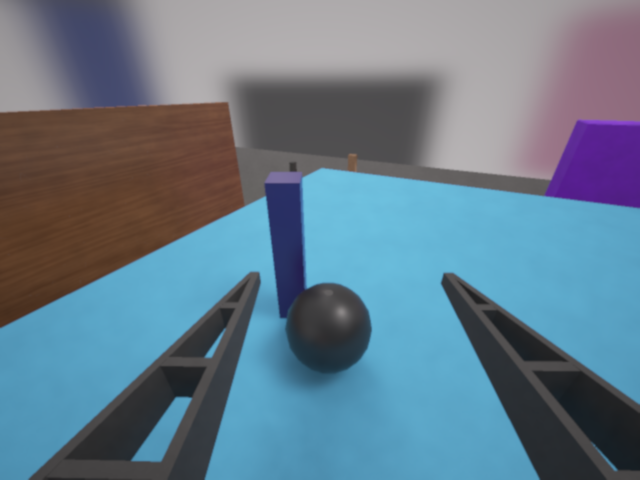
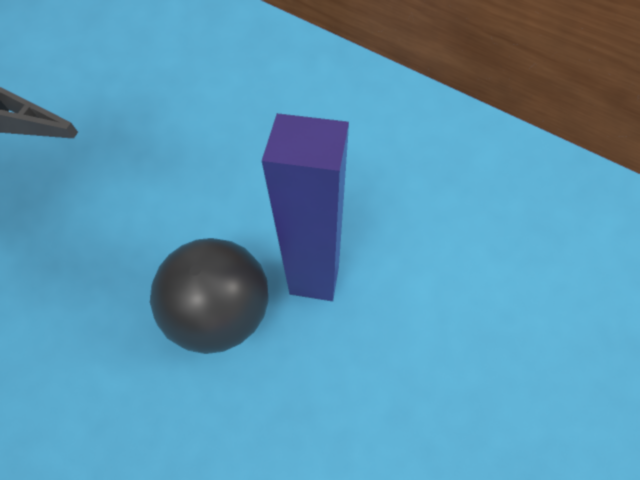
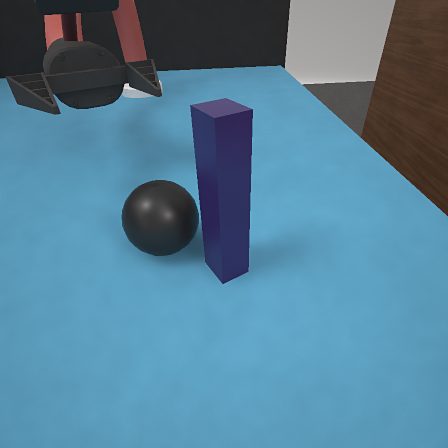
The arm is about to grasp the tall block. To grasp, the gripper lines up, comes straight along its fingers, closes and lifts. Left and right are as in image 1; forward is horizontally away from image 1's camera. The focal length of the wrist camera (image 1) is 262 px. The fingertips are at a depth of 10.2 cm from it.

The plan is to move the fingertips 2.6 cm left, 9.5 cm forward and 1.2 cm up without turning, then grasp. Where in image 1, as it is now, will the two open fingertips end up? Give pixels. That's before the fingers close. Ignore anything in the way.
(248, 178) and (351, 178)

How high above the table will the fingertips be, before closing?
12.1 cm

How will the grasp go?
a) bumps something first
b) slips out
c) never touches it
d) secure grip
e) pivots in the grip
d

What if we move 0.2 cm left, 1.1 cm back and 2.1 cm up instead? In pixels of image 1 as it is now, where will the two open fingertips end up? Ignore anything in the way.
(239, 245) and (464, 246)

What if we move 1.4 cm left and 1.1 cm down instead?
(228, 297) and (400, 298)

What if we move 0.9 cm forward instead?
(264, 262) and (433, 263)

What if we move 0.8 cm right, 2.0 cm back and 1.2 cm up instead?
(269, 285) and (504, 286)
